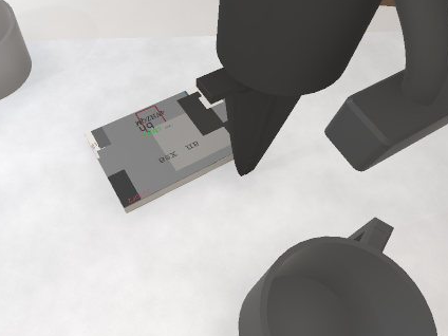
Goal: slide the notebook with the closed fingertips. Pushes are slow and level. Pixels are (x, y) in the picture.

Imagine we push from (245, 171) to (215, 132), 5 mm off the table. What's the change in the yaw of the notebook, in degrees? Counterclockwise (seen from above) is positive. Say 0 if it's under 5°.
18
